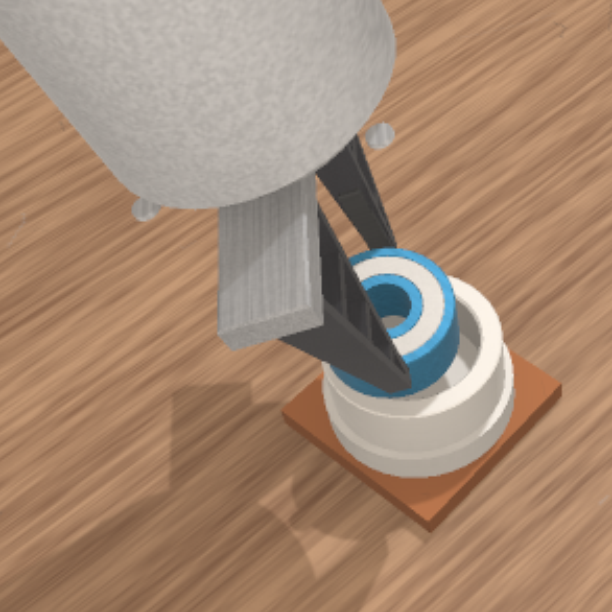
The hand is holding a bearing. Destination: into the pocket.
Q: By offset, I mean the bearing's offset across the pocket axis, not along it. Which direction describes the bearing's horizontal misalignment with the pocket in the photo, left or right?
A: Left
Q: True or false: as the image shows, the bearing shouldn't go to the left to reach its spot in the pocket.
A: True
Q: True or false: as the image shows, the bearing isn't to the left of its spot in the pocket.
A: False
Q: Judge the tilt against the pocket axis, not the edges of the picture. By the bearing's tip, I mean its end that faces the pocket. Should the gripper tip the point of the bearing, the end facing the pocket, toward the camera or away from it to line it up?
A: Toward the camera
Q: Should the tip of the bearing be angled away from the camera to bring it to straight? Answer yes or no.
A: no
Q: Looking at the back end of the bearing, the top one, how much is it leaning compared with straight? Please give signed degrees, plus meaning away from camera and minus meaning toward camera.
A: -7.0°
